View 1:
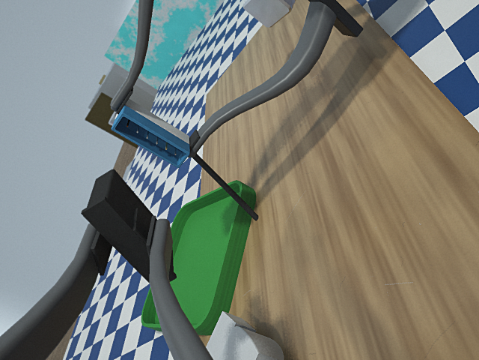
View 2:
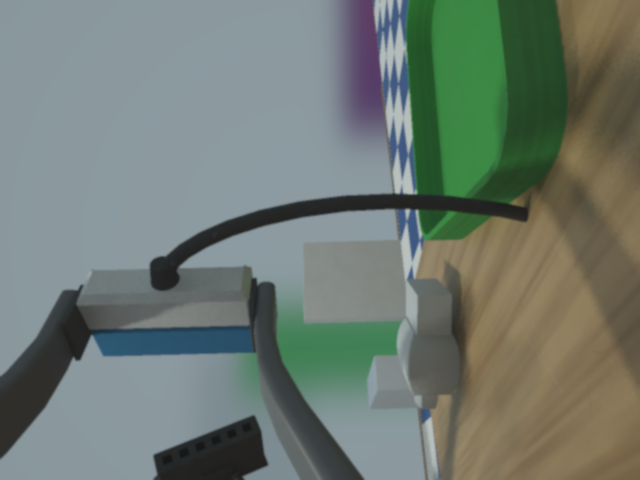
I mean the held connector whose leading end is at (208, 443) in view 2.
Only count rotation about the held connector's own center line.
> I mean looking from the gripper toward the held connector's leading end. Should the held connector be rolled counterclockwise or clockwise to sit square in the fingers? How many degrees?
27 degrees clockwise
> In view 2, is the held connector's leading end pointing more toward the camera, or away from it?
Toward
